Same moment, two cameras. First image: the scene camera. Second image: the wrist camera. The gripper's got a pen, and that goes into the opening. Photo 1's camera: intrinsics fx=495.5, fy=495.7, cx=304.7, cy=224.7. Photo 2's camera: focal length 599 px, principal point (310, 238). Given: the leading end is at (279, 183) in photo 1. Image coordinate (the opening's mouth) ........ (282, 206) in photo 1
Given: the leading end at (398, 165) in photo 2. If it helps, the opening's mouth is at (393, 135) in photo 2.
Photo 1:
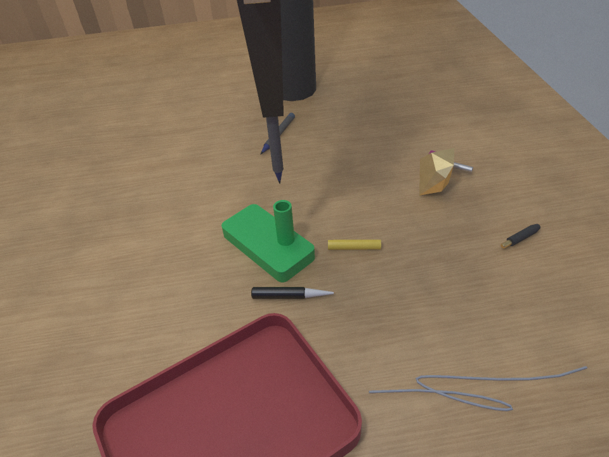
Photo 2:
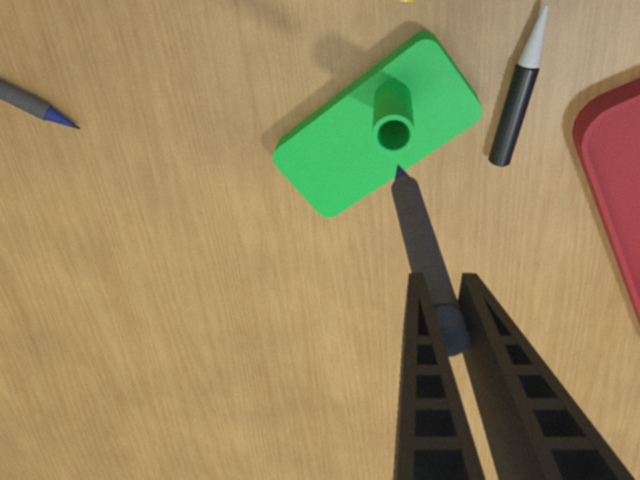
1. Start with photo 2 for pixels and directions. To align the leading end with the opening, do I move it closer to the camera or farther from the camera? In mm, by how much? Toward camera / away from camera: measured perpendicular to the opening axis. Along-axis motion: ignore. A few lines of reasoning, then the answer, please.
Photo 2: leading end at (398, 165), opening at (393, 135)
Photo 1: leading end at (279, 183), opening at (282, 206)
Let g be the gap along the axis, d the offset away from photo 2's camera, and s the offset to the right in photo 2
s ≈ 1.4 mm
In photo 2 it looks 10.8 mm out along the axis: 0.38 g + 0.93 d - 0.01 s = 10.8
In photo 1 it looks 20.2 mm out along the axis: 0.75 g - 0.05 d - 0.66 s = 20.2
Solving: g = 28.2 mm, d = 0.1 mm
Answer: closer, 0.1 mm

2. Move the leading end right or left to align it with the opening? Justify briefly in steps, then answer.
Leading end at (398, 165), opening at (393, 135)
Gap along the axis ≈ 28.3 mm
Pushed straight in, it lands at (397, 135)
Its miss has a component of 3.5 px right
Scale that way ≈ 2.52 px/mm
Offset = 3.5 / 2.52 = 1.4 mm
Answer: left

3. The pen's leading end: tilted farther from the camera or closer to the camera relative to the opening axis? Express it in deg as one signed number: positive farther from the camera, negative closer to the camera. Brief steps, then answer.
If it were straight, the pen would be seen about 25° from end-on
It's seen about 26° from end-on
Its tail end leans 26 - 25 = 1° farther from the camera, so its leading end points closer to the camera
Answer: -1

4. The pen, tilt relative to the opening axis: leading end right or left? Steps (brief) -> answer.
Leading end at (398, 165)
50 mm back along its center line: (419, 239)
If it were straight, that would be at (401, 238)
The difference has a component of 18.4 px right
At about 3.49 px/mm, that's 18.4 / 3.49 = 5.3 mm
Its tail end leans asin(5.3 / 50) = 6° that way, so its leading end points left
Answer: left
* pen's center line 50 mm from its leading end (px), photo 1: (274, 140)
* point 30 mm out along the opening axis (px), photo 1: (279, 180)
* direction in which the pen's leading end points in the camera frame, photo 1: [0.04, 0.64, 0.77]
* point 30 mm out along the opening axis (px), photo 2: (394, 167)
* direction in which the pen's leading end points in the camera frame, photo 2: [0.00, -0.53, 0.85]
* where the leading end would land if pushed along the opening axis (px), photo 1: (282, 207)
